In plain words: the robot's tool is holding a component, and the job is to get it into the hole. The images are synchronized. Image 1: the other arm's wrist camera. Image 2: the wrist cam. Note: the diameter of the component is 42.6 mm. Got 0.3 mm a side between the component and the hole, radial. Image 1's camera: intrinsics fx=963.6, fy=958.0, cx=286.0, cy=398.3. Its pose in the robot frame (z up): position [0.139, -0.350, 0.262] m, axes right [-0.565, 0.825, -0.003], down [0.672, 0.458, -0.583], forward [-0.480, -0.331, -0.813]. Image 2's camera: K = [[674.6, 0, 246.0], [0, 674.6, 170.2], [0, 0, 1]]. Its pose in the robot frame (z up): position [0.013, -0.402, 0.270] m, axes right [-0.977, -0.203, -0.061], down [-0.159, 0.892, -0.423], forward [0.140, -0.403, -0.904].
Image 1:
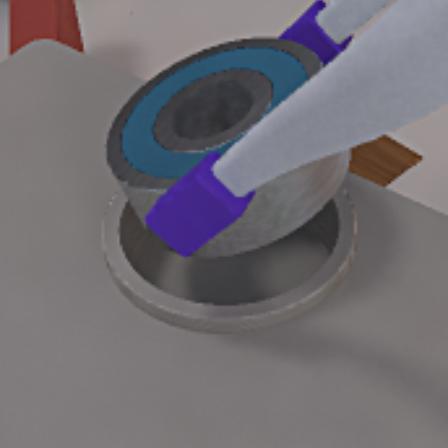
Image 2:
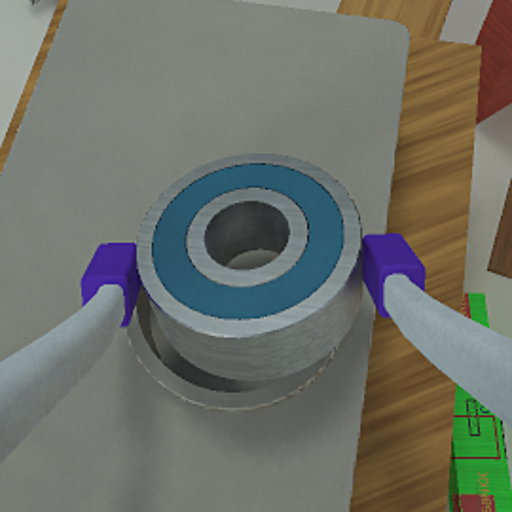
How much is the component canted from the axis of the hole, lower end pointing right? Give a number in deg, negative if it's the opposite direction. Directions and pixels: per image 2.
1
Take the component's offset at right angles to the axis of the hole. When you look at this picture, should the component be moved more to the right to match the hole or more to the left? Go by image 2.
left
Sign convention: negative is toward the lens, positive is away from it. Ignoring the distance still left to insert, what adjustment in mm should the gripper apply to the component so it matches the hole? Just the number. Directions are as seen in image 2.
2
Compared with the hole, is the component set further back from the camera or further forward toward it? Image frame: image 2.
Further forward
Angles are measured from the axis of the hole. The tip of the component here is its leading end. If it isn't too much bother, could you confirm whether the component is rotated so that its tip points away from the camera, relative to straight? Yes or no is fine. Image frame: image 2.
No
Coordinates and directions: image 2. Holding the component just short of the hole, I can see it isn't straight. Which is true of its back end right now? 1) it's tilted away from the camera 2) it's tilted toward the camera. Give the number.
1
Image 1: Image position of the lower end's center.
(243, 177)
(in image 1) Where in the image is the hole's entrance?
(229, 222)
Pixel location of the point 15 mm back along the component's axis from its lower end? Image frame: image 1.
(214, 114)
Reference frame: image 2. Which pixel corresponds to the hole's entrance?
(234, 287)
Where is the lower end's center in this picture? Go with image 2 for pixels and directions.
(257, 282)
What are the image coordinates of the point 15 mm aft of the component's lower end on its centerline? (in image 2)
(247, 237)
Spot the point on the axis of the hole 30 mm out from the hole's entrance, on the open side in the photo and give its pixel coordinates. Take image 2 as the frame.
(221, 242)
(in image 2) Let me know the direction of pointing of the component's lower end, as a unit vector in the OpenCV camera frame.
[0.14, 0.68, 0.72]
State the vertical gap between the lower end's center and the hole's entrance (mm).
8 mm
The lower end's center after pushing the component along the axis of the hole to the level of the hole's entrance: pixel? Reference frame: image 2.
(259, 291)
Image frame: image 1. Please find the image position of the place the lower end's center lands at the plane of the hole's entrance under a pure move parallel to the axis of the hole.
(245, 206)
